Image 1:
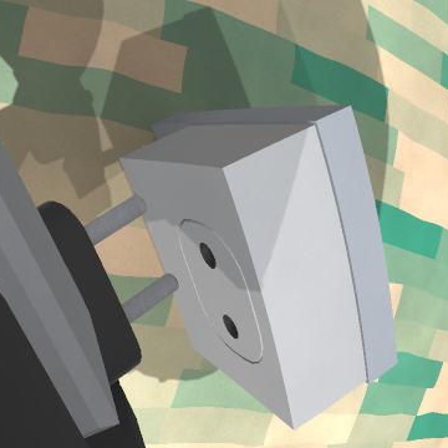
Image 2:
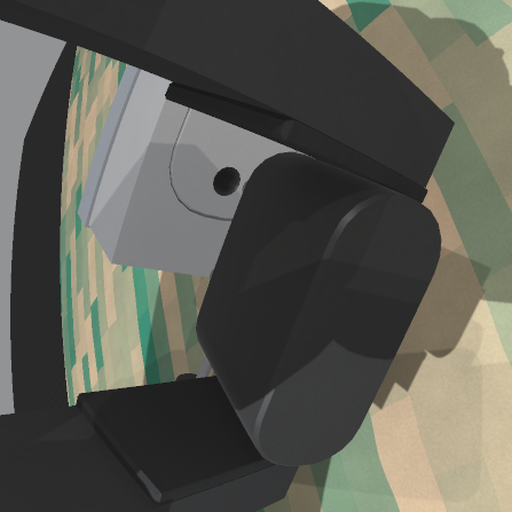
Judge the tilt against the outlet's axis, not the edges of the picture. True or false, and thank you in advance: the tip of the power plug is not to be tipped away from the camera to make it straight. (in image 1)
True

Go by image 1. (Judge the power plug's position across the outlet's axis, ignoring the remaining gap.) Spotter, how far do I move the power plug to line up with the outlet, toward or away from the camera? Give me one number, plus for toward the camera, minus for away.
-7 mm

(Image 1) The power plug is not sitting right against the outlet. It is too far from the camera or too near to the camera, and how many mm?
Too near to the camera, by 7 mm.

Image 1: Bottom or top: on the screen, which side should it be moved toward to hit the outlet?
bottom

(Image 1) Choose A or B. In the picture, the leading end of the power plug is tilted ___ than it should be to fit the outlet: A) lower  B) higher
B

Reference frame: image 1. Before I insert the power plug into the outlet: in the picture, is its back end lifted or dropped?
Dropped

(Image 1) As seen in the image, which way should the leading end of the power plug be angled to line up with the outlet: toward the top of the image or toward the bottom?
bottom
